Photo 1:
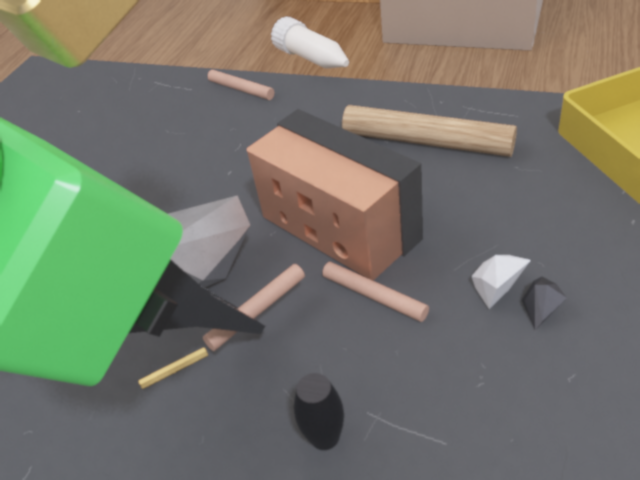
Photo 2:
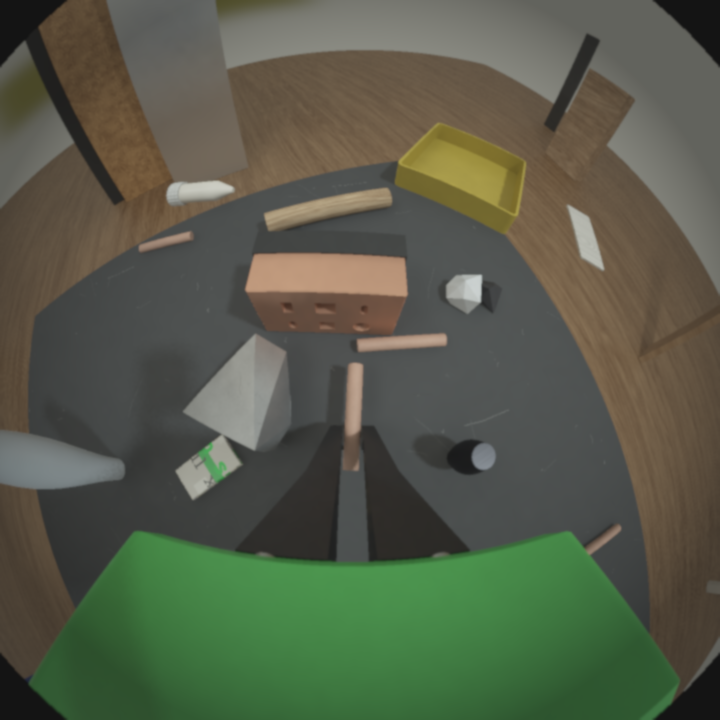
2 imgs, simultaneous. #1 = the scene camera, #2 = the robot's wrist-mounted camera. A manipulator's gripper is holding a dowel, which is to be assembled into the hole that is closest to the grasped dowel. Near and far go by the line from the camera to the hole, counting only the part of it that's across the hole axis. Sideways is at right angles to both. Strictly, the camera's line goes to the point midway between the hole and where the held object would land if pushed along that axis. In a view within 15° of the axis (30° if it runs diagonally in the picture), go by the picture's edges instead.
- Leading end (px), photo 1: (298, 271)
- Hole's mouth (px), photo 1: (340, 250)
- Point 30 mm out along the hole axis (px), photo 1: (299, 285)
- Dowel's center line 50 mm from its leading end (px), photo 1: (221, 333)
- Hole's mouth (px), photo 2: (361, 327)
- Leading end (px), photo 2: (355, 365)
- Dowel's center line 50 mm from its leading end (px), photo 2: (351, 456)
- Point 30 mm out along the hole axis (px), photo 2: (361, 374)
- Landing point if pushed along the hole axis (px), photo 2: (356, 323)
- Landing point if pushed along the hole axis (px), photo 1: (334, 240)

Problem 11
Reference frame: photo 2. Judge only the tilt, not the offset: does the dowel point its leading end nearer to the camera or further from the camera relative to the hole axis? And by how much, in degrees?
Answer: 0°

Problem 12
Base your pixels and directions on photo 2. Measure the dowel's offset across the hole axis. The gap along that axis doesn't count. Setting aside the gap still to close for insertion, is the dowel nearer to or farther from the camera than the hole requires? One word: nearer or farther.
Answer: nearer

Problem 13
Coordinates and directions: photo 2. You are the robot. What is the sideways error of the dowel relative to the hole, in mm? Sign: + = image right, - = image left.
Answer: -3.1 mm

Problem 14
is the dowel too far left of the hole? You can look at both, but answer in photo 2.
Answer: yes
